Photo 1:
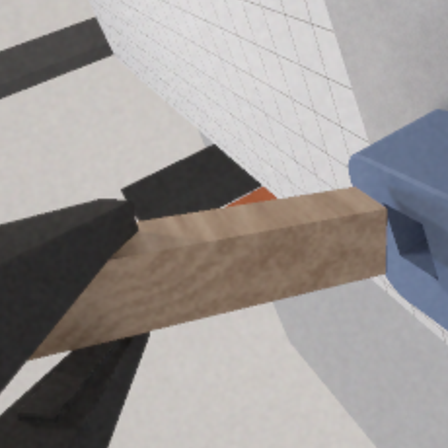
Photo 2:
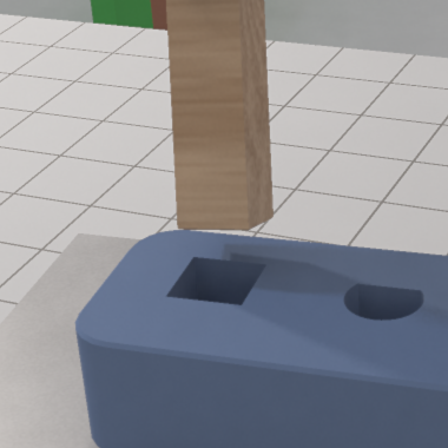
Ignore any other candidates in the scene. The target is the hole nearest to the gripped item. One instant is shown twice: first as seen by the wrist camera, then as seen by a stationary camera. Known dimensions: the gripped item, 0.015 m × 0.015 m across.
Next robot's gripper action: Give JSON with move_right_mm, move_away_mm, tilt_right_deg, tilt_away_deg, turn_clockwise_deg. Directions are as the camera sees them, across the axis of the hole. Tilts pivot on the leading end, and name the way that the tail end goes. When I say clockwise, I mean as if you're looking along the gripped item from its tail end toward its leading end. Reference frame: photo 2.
{"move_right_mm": -2.9, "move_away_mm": -7.8, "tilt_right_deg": -3, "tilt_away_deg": -19, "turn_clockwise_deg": 0}
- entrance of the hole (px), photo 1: (410, 240)
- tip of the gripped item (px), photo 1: (371, 228)
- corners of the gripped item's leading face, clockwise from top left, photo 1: (356, 186), (388, 208), (387, 273), (356, 246)
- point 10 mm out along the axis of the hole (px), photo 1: (375, 263)
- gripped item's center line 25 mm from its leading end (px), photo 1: (259, 251)
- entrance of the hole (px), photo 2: (216, 280)
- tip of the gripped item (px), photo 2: (226, 224)
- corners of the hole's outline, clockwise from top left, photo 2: (193, 256), (266, 264), (241, 305), (165, 296)
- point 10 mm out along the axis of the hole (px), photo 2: (212, 236)
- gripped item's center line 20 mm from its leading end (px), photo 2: (221, 124)
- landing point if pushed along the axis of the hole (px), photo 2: (229, 259)
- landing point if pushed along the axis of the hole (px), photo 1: (400, 210)
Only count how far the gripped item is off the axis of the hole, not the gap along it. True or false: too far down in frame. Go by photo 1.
False
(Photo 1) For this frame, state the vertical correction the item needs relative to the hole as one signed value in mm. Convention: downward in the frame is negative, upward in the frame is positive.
-6.9 mm
